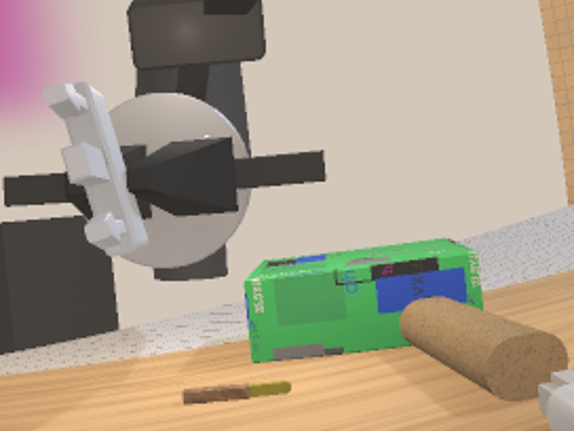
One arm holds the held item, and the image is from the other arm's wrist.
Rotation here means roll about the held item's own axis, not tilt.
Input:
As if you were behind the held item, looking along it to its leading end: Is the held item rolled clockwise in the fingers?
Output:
Yes
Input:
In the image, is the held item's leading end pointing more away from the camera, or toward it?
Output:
Toward
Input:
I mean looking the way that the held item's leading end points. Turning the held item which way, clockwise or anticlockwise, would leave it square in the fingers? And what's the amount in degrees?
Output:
13° anticlockwise
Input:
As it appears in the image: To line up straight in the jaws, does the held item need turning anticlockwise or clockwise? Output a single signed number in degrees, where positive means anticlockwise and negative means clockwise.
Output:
-13
